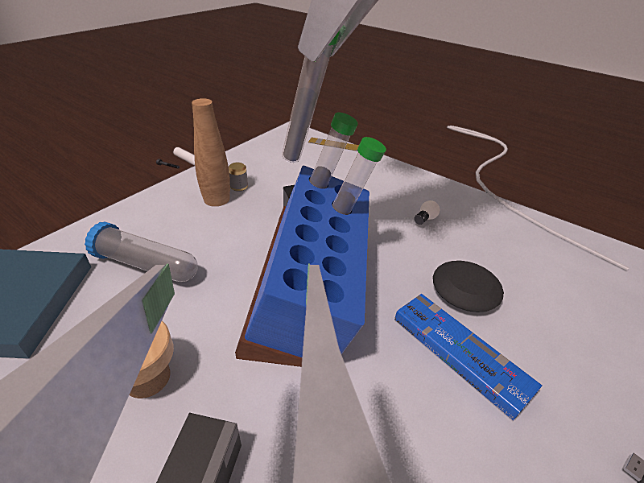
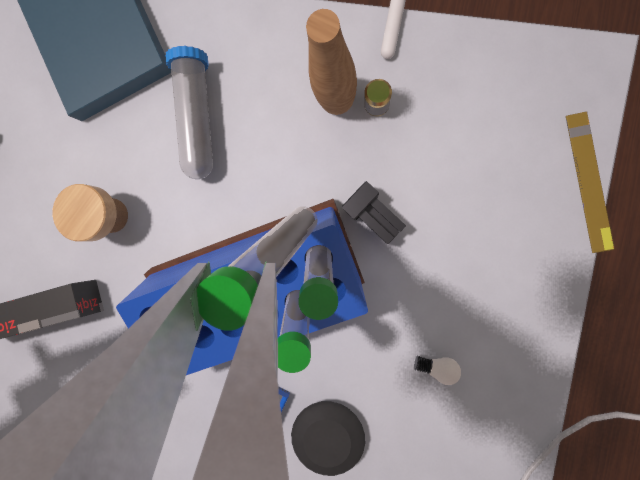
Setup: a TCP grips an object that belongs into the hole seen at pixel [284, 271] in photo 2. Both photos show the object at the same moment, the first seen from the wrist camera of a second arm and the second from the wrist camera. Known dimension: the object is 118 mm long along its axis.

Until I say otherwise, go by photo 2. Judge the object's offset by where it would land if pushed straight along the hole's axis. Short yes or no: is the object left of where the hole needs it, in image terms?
No
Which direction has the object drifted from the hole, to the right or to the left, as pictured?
It has drifted to the right.
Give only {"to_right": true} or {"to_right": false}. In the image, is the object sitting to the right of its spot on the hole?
{"to_right": true}
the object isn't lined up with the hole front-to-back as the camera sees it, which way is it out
forward, toward the camera
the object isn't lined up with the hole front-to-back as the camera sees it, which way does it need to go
back, away from the camera
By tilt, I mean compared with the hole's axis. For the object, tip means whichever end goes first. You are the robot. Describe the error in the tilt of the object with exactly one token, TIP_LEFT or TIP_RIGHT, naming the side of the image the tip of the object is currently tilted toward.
TIP_RIGHT
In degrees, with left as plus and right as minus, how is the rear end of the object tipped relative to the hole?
+11°
